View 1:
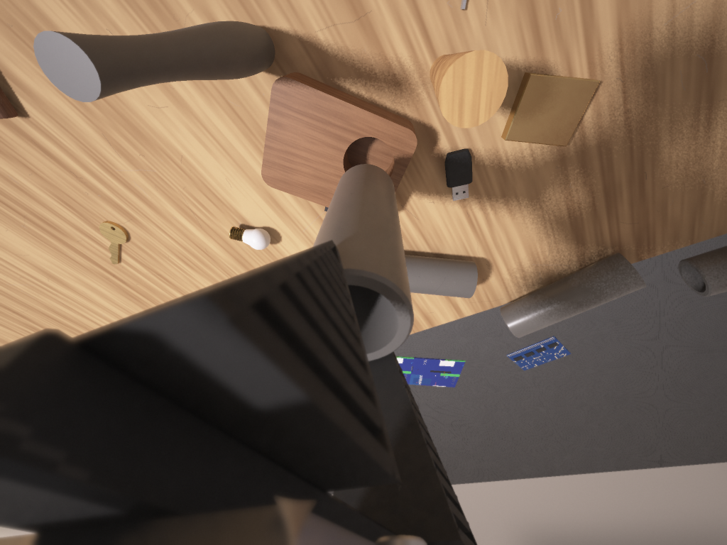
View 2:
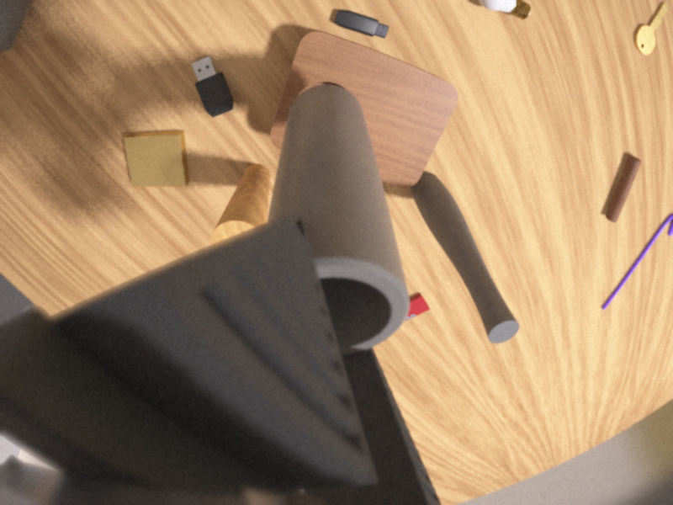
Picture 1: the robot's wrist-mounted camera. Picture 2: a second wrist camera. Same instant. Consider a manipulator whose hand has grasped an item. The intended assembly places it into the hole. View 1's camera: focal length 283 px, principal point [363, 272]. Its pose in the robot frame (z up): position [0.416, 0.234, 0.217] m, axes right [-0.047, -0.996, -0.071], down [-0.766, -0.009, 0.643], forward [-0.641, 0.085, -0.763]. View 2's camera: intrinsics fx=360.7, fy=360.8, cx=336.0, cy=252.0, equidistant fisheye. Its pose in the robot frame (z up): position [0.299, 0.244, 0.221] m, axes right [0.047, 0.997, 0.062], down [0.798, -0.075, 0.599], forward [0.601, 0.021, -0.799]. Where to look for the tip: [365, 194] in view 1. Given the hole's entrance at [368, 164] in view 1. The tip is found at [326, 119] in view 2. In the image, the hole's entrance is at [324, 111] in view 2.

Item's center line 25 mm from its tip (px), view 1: [363, 210]
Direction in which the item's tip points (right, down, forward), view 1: [0.04, -0.55, 0.83]
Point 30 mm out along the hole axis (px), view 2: [326, 127]
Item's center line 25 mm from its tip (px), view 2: [326, 143]
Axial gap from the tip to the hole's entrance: 35.2 mm
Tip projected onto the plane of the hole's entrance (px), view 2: [323, 102]
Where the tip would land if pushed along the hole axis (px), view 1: [369, 171]
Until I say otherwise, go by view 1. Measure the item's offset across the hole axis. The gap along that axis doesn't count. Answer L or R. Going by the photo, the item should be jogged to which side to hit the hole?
L
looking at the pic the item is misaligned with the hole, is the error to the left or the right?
to the right
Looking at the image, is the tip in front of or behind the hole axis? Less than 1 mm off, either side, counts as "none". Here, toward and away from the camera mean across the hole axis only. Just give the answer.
Behind
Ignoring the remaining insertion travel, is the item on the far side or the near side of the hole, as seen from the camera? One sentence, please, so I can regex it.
It is on the far side.
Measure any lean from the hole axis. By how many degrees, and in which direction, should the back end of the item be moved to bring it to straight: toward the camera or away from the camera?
7°, away from the camera
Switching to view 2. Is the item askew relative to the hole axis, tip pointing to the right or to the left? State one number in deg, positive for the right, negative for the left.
1
